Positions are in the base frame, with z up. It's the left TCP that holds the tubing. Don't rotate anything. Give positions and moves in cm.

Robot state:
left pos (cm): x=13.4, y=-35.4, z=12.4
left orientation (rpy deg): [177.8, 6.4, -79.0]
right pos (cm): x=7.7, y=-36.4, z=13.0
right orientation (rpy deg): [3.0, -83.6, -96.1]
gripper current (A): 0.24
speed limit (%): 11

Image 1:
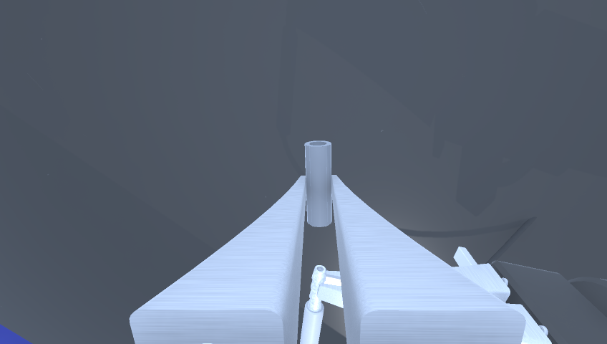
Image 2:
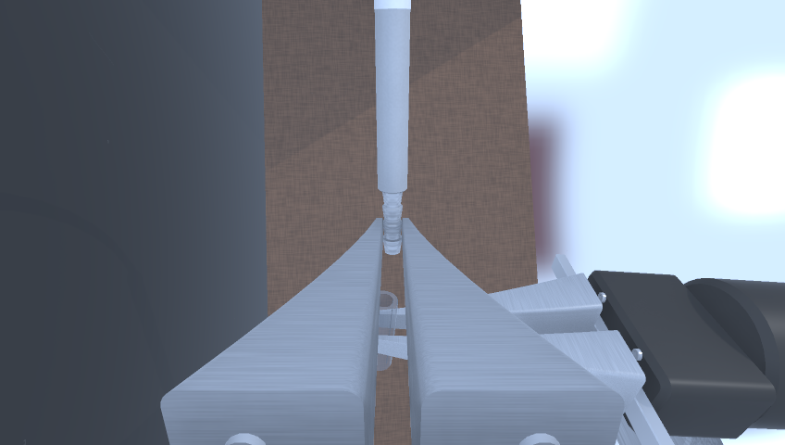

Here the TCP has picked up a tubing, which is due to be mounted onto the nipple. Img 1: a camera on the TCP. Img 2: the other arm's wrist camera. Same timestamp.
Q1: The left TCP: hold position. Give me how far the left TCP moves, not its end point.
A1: x=0.0, y=0.0, z=0.0
